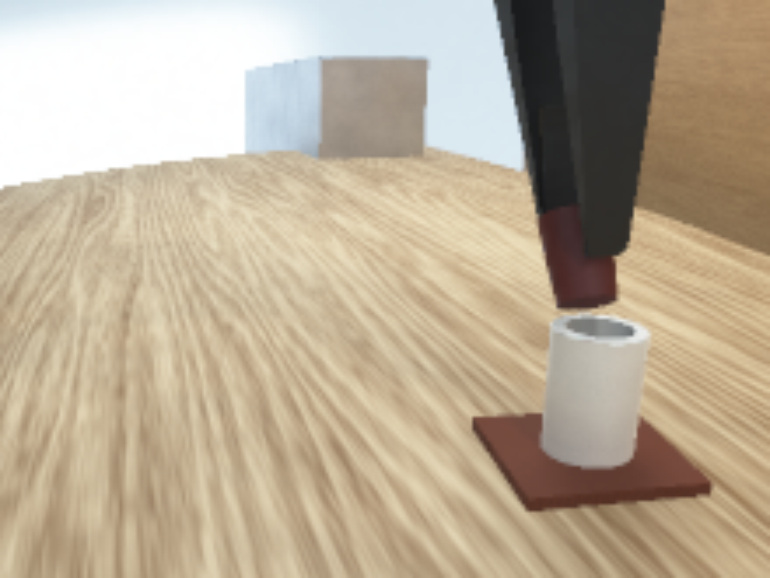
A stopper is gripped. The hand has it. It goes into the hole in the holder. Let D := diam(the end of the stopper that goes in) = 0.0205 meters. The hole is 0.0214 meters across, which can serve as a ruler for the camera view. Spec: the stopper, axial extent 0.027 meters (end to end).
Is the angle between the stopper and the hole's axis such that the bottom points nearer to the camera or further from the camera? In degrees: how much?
nearer, 27°
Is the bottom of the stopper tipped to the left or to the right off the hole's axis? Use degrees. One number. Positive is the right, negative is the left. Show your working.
Bottom at (587, 303)
20 mm back along its center line: (577, 239)
If it were straight, that would be at (594, 237)
The difference has a component of 17.6 px to the left
At about 3.46 px/mm, that's 17.6 / 3.46 = 5.1 mm
Its tail end leans asin(5.1 / 20) = 15° that way, so its bottom points to the right
Answer: +15
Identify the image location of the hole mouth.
(600, 327)
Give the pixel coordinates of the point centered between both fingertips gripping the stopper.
(582, 245)
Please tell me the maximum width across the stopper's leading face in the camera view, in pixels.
62 px
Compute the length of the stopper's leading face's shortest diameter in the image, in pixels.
13 px
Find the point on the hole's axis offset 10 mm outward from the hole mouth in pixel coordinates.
(604, 295)
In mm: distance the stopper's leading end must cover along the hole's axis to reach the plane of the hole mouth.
7.8 mm
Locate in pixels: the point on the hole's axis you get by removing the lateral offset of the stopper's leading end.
(603, 302)
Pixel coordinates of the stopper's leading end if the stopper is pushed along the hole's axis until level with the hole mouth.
(585, 328)
